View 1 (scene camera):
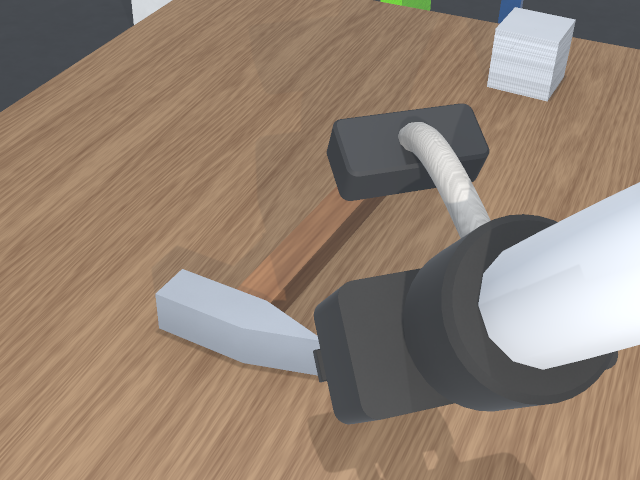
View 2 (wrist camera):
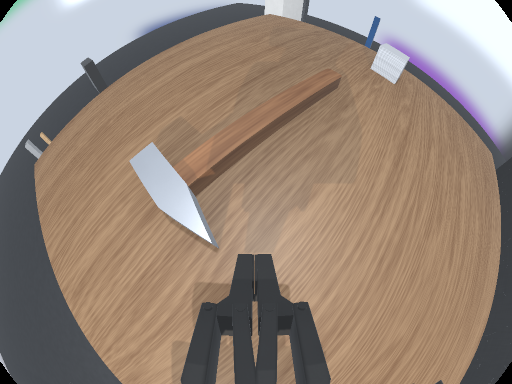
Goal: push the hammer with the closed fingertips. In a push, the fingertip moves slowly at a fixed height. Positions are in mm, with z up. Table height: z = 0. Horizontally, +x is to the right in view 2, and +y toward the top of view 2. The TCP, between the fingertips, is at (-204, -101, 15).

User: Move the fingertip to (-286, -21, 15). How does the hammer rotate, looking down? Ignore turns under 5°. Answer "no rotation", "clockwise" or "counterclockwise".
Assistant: clockwise
